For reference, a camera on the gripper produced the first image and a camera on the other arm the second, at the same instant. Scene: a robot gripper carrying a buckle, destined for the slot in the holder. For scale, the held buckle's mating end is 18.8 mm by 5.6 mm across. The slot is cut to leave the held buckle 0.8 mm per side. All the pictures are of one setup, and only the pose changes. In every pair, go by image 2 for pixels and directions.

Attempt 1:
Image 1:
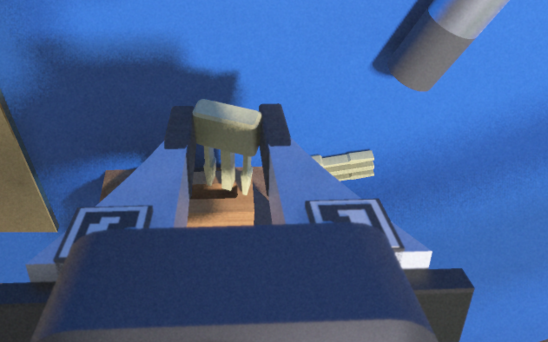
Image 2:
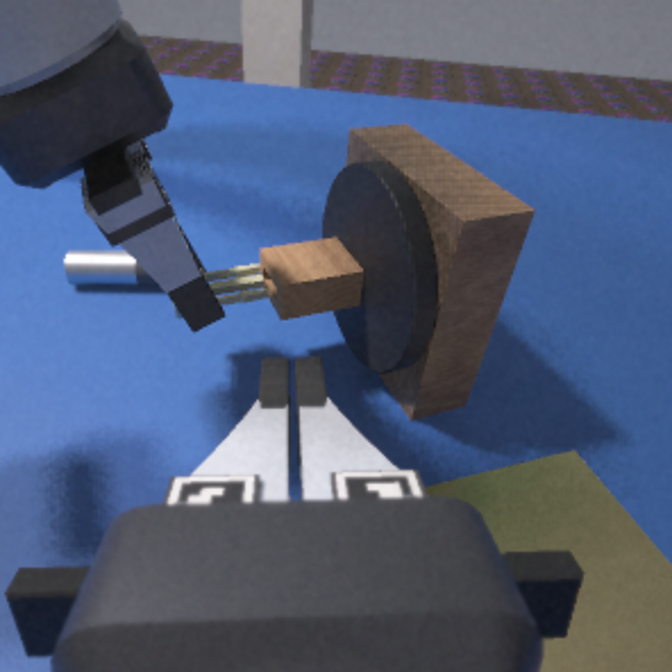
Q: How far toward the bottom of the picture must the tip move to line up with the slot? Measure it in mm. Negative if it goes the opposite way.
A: 2.0
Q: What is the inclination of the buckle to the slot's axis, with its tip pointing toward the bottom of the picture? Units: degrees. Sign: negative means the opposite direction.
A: 0
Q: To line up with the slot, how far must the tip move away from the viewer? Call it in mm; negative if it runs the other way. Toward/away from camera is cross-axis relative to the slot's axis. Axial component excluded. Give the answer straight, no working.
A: -6.6
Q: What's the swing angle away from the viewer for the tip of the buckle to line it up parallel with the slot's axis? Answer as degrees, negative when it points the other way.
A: -1
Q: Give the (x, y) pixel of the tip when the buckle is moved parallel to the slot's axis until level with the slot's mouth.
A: (266, 280)

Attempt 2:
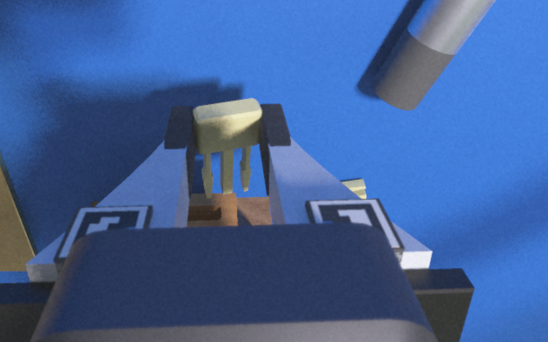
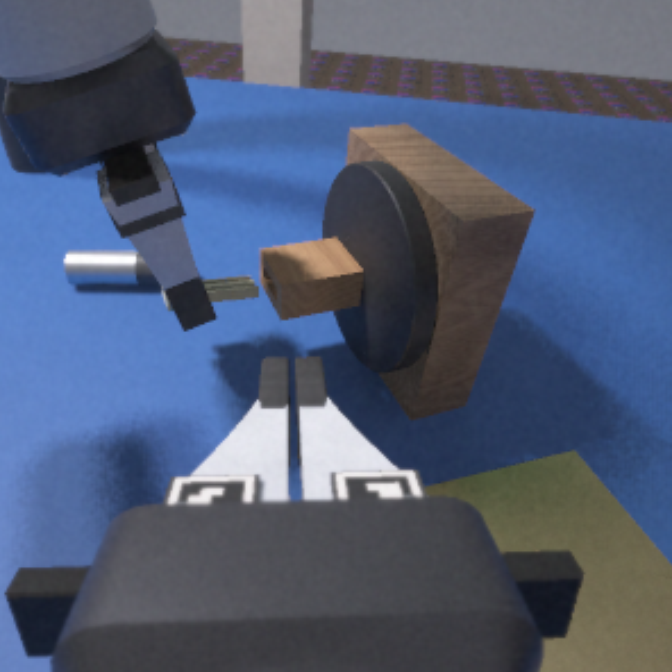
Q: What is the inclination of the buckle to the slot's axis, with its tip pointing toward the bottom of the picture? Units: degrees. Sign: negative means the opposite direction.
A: 3
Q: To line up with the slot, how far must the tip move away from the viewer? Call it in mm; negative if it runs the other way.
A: -14.8
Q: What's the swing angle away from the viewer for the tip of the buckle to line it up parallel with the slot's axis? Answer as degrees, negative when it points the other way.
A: -1
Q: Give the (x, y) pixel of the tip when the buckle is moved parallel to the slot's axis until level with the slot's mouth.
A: (262, 284)

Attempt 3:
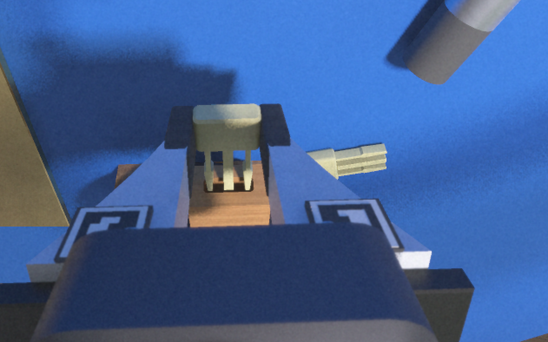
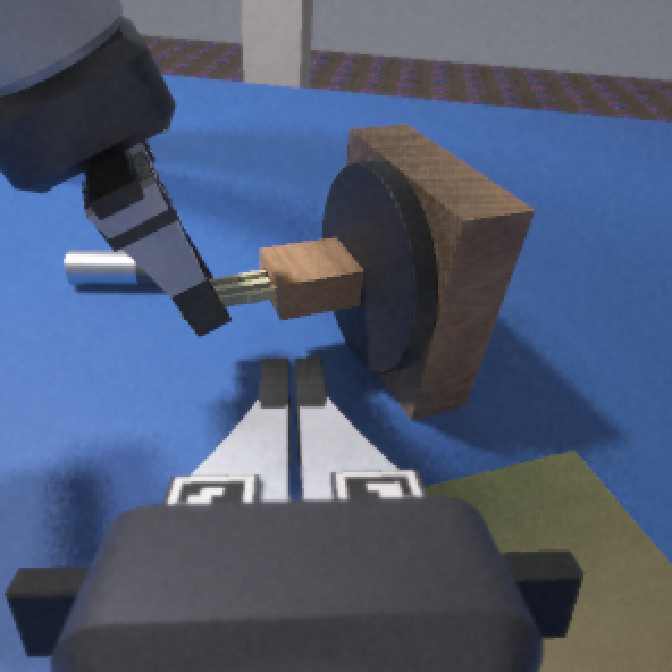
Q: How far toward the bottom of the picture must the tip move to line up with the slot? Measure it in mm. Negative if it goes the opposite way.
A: 0.0
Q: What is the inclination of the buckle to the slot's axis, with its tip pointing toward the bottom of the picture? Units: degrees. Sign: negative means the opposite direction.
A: 0
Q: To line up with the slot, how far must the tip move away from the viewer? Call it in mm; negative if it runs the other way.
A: 0.0
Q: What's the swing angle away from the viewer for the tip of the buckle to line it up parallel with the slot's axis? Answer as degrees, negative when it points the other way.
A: 0
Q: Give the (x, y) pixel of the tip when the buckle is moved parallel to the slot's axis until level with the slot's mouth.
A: (270, 284)

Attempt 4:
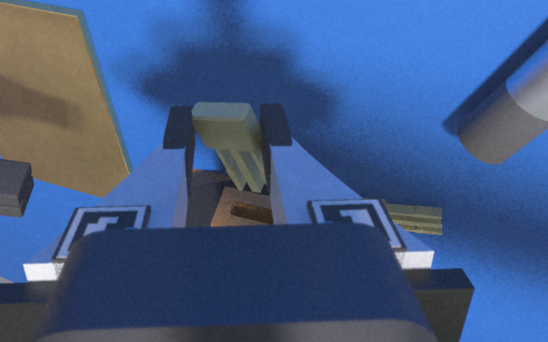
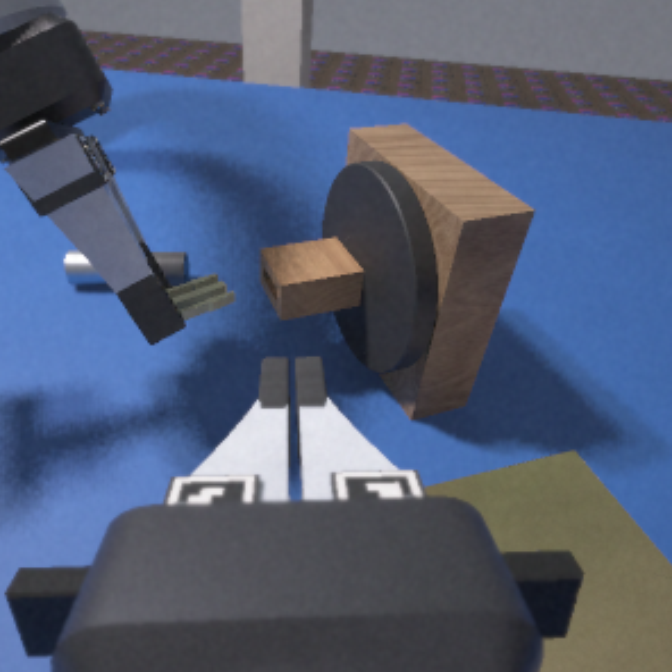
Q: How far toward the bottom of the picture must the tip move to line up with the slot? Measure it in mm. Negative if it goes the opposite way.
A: 2.0
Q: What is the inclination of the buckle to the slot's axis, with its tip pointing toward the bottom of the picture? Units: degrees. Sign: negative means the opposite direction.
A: -9
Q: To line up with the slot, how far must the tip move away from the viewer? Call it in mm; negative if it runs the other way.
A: -2.8
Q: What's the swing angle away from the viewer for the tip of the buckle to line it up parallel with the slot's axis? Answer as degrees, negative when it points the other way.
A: -14
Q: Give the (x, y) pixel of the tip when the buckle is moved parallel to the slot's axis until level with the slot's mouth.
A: (268, 280)

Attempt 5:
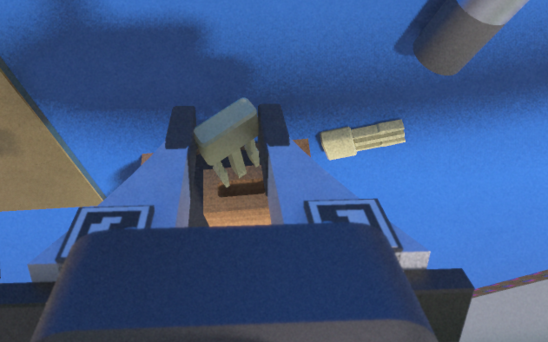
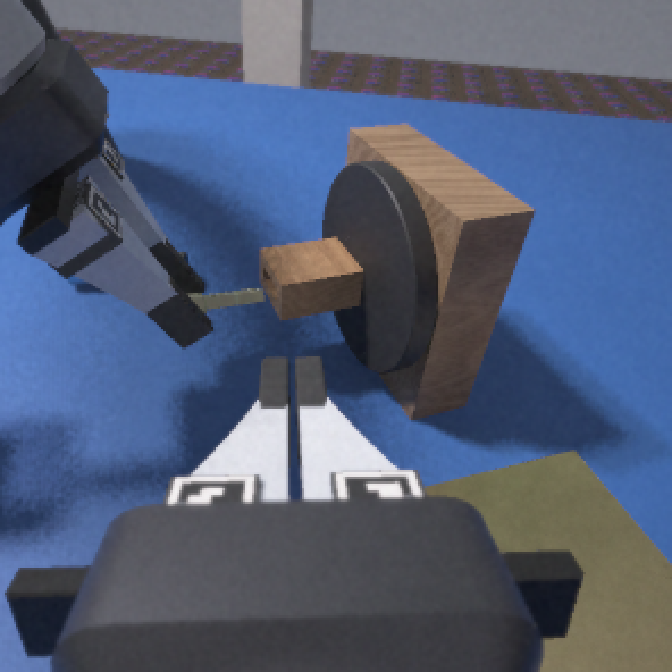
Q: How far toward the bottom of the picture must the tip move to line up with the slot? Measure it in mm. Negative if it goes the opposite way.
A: -4.0
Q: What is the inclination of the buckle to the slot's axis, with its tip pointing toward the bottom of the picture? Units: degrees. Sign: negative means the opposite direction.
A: 2
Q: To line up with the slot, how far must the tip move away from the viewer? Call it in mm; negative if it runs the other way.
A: -2.9
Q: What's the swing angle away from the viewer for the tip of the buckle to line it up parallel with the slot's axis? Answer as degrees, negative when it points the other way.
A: -2
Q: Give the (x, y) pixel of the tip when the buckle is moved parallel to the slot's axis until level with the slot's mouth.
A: (270, 292)

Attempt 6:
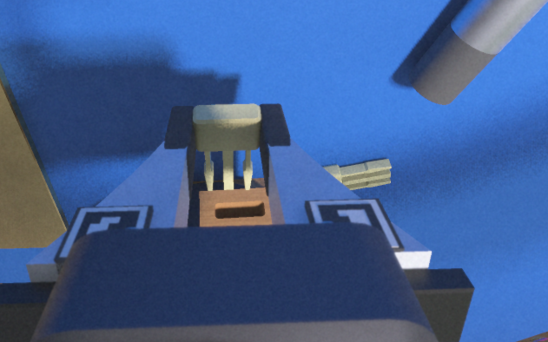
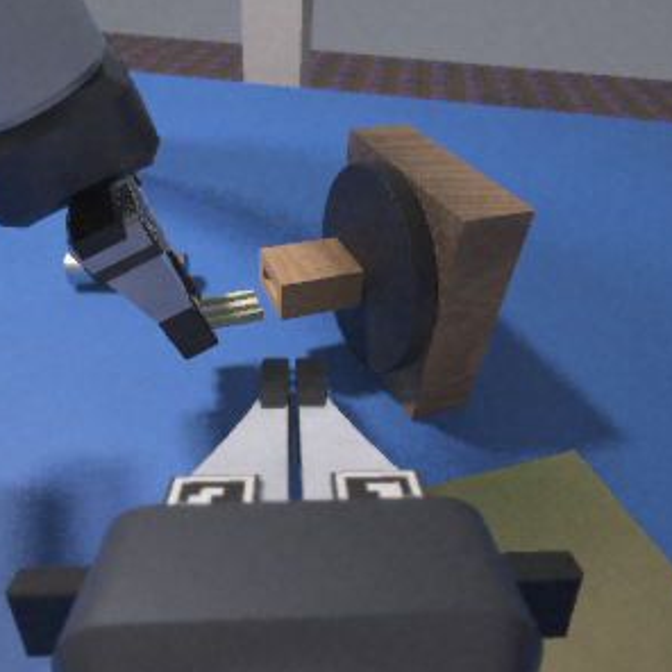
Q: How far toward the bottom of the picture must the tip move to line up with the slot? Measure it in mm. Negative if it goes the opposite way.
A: -8.5
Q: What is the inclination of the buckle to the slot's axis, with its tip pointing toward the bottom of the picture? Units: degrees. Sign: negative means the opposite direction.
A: 0
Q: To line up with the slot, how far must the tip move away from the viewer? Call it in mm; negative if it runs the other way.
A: -1.1
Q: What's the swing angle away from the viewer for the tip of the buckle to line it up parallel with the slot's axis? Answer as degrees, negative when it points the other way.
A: 0
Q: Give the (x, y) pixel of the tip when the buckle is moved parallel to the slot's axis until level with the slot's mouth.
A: (272, 301)
